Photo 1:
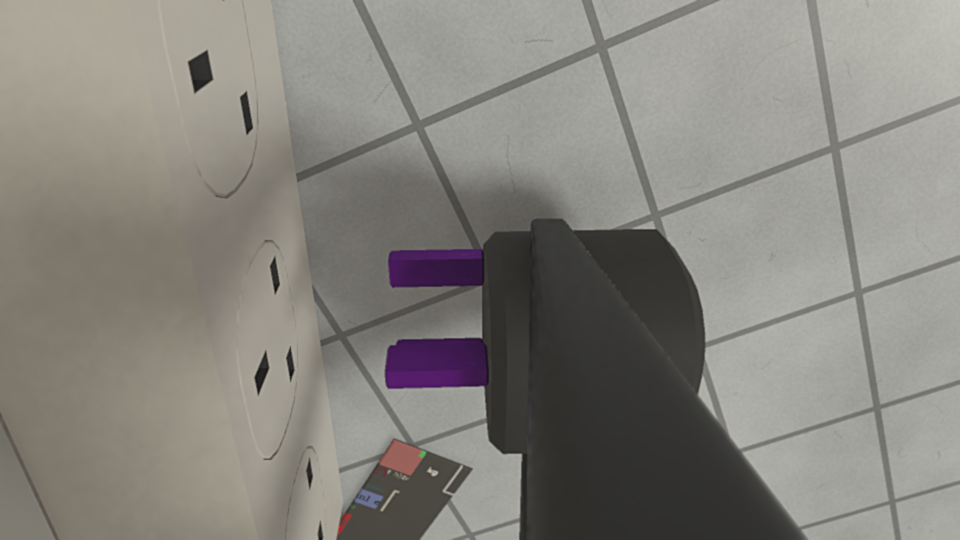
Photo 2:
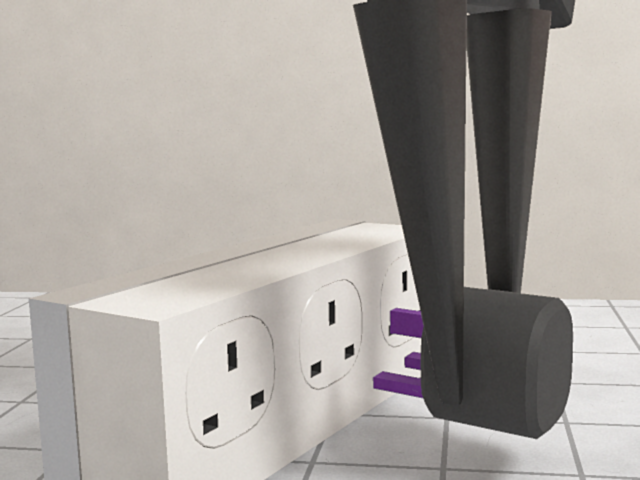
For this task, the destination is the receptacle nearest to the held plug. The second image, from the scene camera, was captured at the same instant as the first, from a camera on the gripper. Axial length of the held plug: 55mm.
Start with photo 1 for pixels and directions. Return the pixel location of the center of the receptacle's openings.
x=271, y=348

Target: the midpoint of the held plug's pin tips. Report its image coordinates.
x=389, y=342

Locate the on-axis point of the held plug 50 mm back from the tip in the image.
x=642, y=336

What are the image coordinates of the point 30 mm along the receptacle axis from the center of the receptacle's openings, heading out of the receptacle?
x=425, y=345

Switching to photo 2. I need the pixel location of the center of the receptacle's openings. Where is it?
x=332, y=333

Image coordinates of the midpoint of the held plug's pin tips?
x=392, y=342

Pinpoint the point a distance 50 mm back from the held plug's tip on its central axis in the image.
x=538, y=366

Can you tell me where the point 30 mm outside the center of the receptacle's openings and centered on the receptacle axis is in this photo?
x=409, y=345

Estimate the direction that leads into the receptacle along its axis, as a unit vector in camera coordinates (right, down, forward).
[-0.84, -0.06, 0.54]

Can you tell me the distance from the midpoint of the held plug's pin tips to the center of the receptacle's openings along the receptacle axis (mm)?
22.9 mm

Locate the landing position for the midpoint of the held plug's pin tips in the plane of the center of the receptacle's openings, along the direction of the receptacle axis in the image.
x=334, y=333

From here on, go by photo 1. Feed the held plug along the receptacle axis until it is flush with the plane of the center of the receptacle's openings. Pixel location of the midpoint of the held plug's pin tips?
x=271, y=344

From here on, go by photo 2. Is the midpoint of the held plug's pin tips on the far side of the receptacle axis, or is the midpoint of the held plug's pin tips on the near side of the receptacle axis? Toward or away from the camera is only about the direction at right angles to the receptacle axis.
Far side

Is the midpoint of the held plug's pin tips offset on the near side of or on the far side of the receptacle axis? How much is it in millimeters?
Far side, 0.9 mm

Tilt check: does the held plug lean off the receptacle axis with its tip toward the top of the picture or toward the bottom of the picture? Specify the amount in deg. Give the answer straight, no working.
Up, 1°
